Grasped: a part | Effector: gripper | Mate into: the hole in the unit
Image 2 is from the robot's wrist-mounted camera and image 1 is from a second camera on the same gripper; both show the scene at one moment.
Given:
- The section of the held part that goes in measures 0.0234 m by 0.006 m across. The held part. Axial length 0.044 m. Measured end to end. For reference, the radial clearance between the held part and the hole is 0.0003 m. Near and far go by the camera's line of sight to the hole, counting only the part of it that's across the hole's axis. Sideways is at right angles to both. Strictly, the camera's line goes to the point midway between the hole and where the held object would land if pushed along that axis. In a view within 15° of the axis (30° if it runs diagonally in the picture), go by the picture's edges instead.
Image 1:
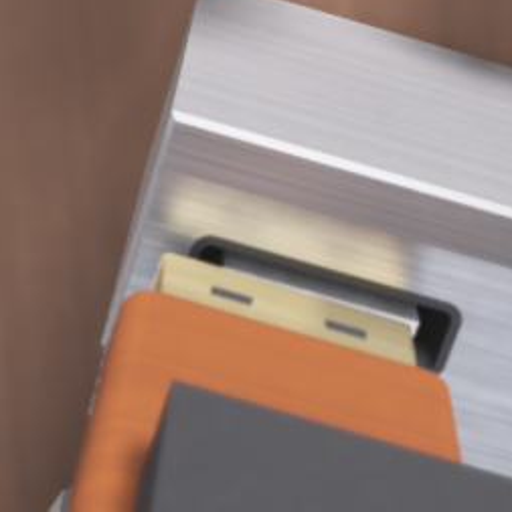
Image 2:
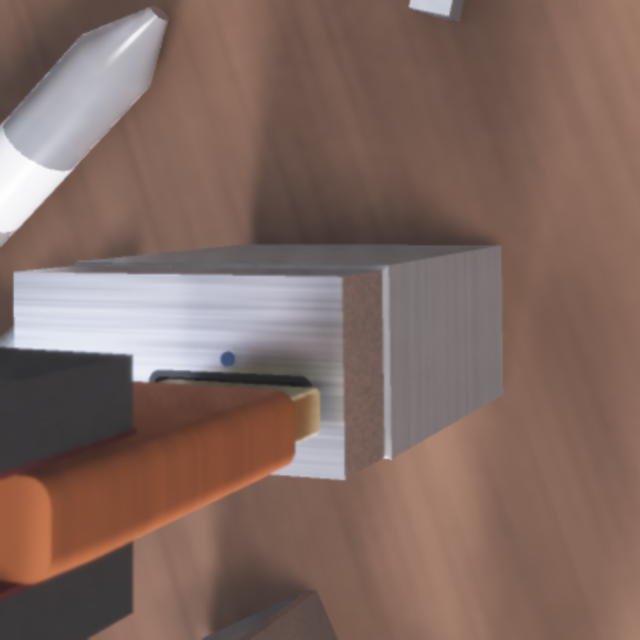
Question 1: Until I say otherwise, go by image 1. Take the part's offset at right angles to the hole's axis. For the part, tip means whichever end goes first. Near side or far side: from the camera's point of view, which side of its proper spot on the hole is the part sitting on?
Near side
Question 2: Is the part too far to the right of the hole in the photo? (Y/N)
N
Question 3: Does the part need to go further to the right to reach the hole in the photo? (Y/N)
Y
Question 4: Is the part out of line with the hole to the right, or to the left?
left
